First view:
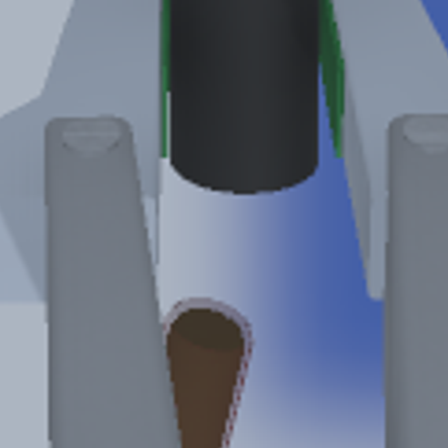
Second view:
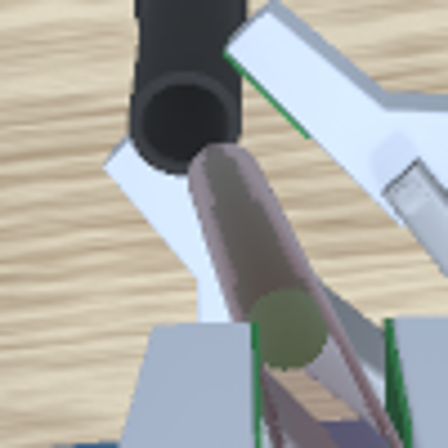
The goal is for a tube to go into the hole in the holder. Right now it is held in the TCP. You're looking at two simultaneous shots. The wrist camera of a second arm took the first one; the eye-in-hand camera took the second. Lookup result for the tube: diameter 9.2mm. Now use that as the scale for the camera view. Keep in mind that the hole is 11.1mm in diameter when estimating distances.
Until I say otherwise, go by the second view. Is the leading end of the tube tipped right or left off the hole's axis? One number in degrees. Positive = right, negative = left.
-5.9

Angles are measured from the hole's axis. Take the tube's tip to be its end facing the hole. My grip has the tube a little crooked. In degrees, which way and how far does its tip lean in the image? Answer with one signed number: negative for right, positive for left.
5.9°
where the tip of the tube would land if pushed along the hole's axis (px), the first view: (209, 175)
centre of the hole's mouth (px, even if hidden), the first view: (244, 158)
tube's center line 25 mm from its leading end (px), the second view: (248, 237)
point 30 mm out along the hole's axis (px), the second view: (178, 232)
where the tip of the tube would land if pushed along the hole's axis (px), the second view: (224, 124)
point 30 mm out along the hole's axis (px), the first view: (244, 431)

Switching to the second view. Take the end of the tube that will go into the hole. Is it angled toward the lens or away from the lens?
Away from the lens

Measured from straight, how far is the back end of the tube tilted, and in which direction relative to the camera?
11.1°, toward the camera
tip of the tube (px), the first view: (210, 323)
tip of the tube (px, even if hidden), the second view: (223, 177)

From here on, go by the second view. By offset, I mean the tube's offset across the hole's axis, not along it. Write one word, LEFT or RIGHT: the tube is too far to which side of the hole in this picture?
RIGHT

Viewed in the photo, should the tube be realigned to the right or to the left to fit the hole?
Left
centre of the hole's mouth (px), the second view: (184, 124)

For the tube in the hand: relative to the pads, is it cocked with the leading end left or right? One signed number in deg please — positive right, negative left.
-6.6
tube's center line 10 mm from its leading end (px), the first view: (190, 410)
